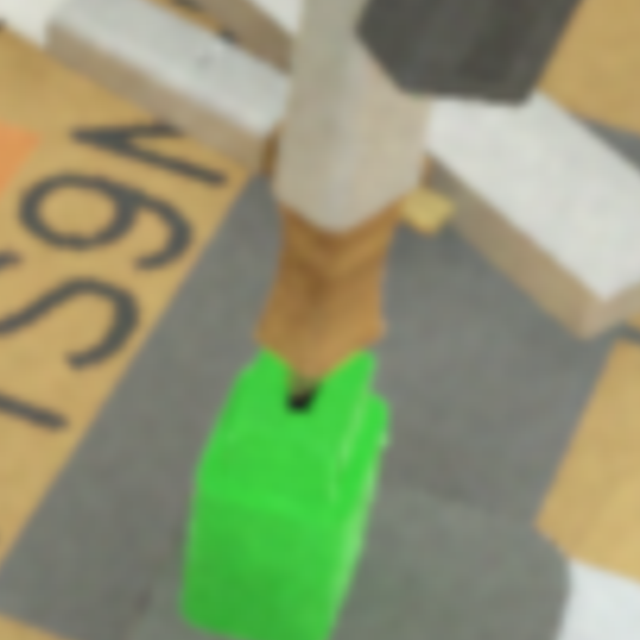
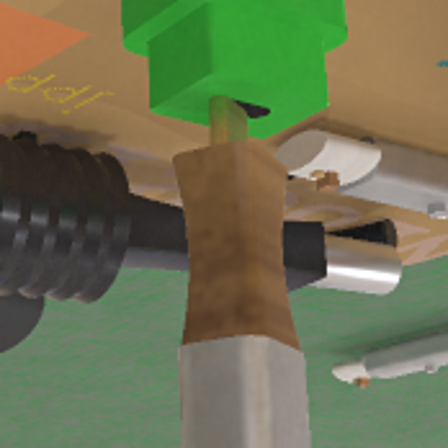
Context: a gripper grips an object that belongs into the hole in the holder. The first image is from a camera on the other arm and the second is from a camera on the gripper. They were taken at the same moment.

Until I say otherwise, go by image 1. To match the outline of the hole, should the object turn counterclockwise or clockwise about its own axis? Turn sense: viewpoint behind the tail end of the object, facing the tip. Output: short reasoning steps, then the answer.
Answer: Across its tip, its midline runs from [302, 372] to [318, 384]
Matched to the hole, that would run from [299, 375] to [320, 381]
So it's rolled about 28° clockwise
Answer: Counterclockwise
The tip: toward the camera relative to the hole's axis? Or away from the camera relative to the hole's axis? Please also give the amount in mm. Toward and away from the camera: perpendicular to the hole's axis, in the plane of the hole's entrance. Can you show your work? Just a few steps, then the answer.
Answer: Image 1: tip at [310, 378], hole at [303, 390]
Image 2: tip at [227, 105], hole at [240, 108]
Let g be the gap along the axis, d the offset away from image 1's camera, and s the offset to the right in image 1
s ≈ 0.3 mm
In image 1 it looks 1.0 mm out along the axis: 0.72 g + 0.69 d = 1.0
In image 2 it looks -0.2 mm out along the axis: 0.92 g - 0.2 d - 0.33 s = -0.2
Solving: g = 0.2 mm, d = 1.3 mm
Answer: Away, 1.3 mm
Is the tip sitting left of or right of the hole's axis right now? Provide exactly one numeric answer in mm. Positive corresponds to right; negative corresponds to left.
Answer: 0.3
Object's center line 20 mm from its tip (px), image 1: [346, 180]
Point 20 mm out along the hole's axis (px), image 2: [255, 353]
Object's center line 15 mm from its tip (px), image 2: [238, 288]
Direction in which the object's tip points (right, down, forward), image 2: [-0.06, -0.95, 0.29]
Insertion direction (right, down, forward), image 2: [-0.06, -0.95, 0.29]
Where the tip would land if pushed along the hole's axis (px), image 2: [227, 104]
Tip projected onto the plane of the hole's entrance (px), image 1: [310, 379]
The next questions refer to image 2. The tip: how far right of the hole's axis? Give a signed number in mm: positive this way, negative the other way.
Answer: -1.0
